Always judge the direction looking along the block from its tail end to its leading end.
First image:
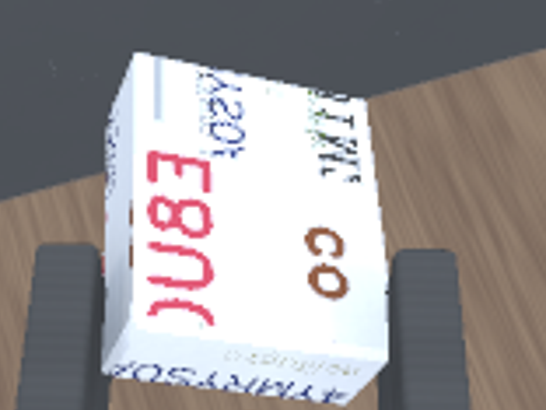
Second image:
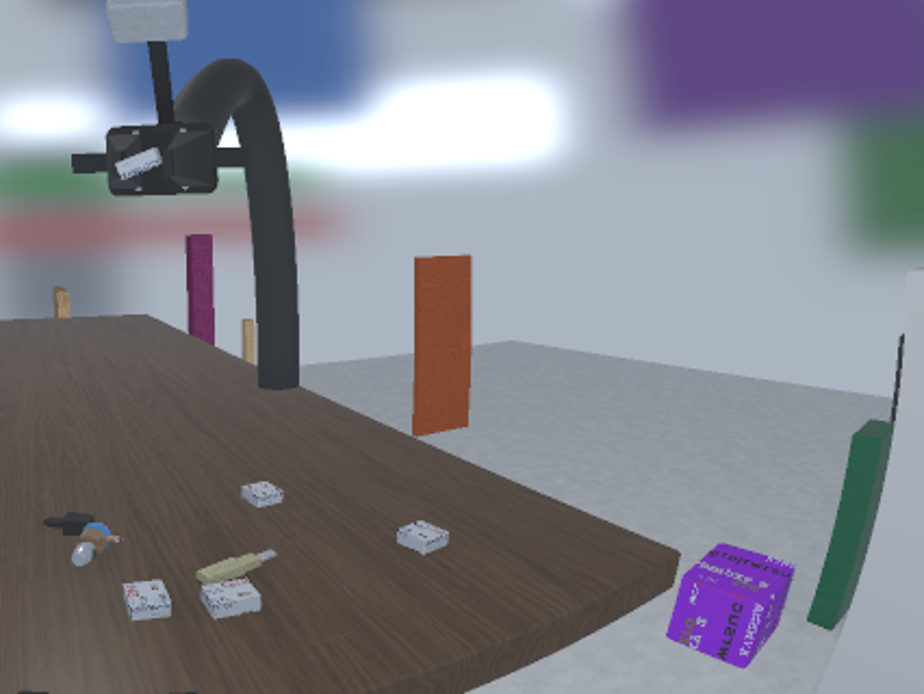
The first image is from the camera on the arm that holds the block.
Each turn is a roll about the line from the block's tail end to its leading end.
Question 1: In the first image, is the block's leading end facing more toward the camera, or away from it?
Away
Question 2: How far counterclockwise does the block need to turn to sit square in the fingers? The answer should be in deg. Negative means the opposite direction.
19
